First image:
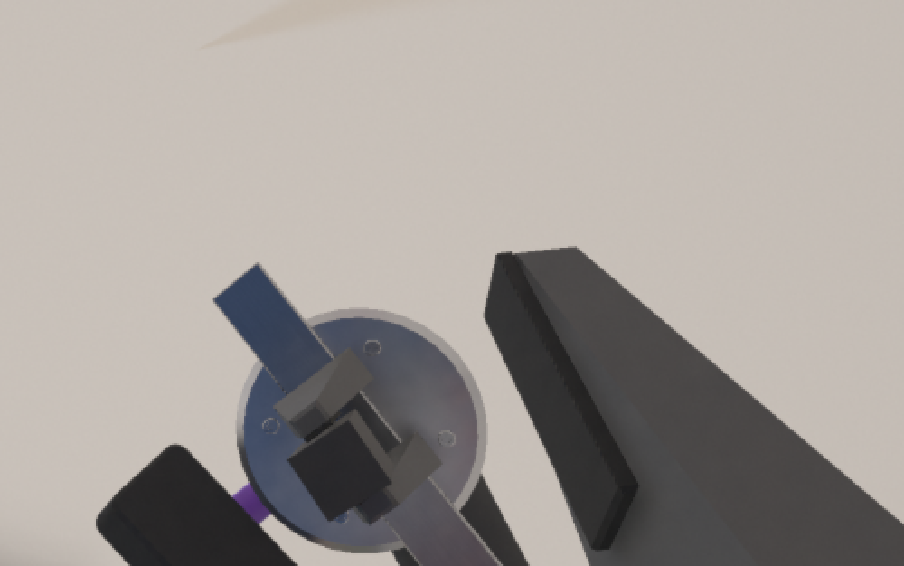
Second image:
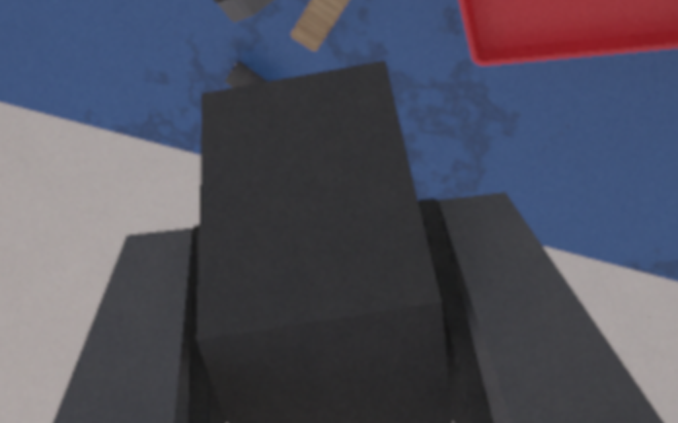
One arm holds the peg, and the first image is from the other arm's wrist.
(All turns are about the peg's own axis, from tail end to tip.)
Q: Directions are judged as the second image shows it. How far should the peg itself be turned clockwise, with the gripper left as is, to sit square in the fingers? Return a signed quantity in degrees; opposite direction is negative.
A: 4
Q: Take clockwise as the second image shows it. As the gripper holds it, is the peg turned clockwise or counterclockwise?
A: counterclockwise
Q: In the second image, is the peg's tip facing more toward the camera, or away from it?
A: away
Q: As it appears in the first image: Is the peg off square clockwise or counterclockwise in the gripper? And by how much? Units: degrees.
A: clockwise, 4°
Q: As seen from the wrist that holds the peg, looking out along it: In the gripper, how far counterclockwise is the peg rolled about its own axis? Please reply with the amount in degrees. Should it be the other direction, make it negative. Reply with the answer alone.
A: 4
